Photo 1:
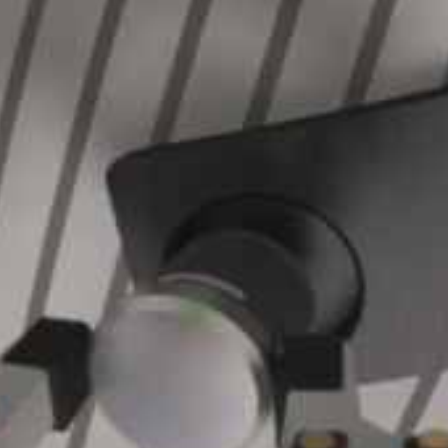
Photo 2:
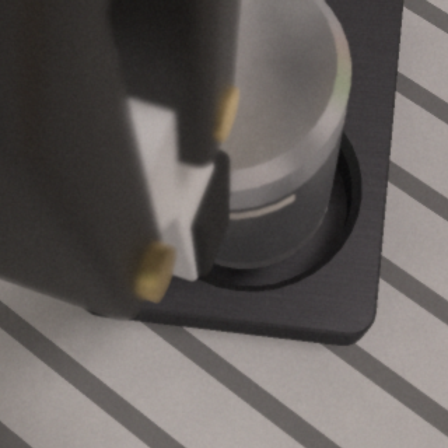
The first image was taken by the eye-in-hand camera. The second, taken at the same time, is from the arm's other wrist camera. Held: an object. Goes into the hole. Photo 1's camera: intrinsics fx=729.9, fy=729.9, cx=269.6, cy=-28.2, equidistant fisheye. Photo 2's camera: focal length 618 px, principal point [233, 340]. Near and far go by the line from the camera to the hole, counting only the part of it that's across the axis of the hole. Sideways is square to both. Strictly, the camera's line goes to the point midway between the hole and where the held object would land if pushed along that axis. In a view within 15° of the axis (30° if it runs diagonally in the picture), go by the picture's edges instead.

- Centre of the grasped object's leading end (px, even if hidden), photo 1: [242, 298]
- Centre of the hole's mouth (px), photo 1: [260, 290]
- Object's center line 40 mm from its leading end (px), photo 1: [179, 378]
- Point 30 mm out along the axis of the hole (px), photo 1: [233, 350]
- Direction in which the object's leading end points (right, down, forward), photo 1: [0.23, 0.06, 0.97]
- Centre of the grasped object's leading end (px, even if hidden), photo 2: [247, 191]
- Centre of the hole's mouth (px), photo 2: [251, 185]
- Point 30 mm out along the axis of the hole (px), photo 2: [250, 104]
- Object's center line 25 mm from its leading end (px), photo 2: [237, 134]
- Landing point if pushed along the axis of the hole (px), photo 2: [247, 200]
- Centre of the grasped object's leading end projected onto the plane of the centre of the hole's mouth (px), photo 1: [245, 291]

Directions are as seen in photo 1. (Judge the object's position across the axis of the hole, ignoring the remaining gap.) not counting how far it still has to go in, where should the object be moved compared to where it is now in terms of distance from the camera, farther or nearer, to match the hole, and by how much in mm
nearer, 1.7 mm

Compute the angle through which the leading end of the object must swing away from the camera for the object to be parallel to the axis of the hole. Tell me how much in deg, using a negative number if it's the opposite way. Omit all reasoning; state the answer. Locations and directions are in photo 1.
0.1

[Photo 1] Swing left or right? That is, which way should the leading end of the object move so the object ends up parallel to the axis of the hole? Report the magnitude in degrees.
Left, 4.8°

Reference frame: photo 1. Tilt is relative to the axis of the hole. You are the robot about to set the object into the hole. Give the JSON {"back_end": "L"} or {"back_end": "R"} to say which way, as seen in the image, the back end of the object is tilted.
{"back_end": "L"}

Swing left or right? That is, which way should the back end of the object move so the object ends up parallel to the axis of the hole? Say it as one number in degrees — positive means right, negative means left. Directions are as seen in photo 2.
3.3

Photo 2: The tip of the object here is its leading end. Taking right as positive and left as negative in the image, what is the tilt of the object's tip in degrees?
3.3°
